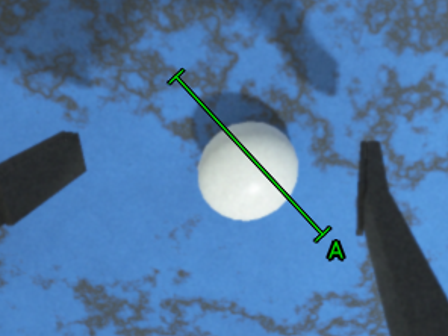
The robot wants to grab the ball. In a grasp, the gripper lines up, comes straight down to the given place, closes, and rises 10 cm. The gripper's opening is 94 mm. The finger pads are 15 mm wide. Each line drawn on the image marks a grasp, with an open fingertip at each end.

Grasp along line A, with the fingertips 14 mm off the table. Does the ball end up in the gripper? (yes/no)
yes
